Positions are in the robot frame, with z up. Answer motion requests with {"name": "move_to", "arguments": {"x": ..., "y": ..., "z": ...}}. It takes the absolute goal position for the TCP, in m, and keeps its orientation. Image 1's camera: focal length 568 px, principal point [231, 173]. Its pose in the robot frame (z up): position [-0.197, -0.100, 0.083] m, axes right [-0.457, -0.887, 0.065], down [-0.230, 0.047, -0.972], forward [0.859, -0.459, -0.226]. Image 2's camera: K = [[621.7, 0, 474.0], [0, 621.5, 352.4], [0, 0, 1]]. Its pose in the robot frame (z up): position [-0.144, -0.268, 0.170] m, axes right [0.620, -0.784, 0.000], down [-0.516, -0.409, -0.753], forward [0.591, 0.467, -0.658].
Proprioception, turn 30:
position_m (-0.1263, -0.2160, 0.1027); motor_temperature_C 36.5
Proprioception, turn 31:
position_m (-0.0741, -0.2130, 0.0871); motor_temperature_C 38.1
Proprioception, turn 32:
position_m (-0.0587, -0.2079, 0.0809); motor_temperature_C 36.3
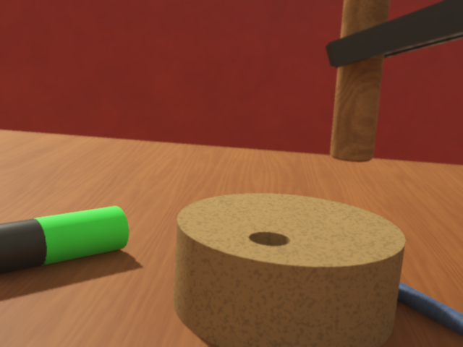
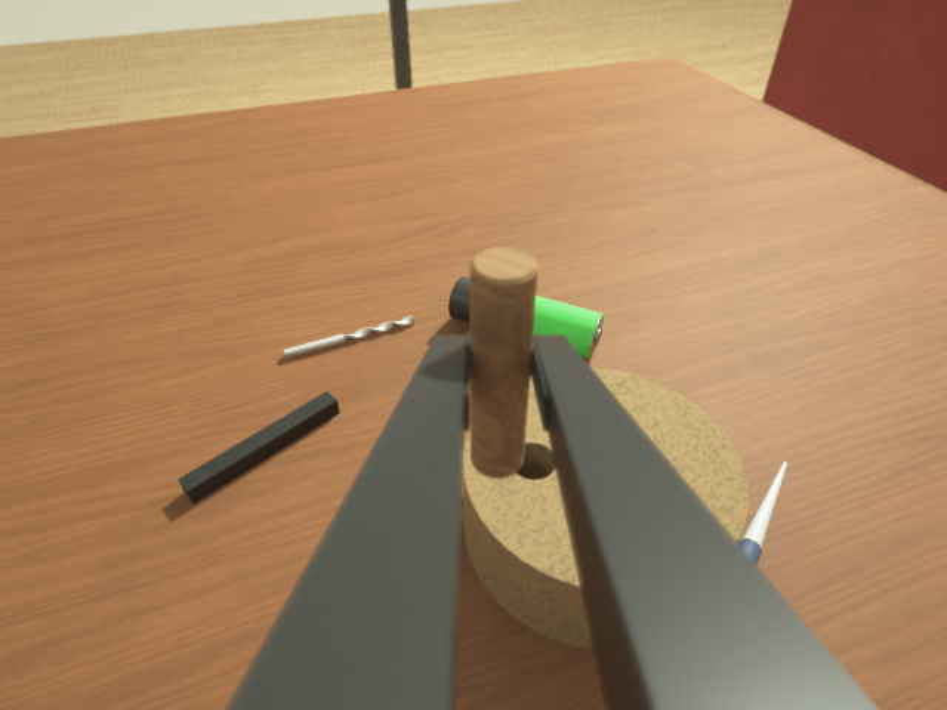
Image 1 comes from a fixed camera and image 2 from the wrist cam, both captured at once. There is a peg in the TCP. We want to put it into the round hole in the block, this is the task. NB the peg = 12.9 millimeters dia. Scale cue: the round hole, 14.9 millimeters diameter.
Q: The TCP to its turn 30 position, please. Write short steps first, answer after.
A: Now at (-0.0587, -0.2079, 0.0809)
Move by (-0.0676, -0.0081, 0.0218)
x: -0.0587 - 0.0676 = -0.1263
y: -0.2079 - 0.0081 = -0.2160
z: 0.0809 + 0.0218 = 0.1027
Answer: {"name": "move_to", "arguments": {"x": -0.1263, "y": -0.2160, "z": 0.1027}}
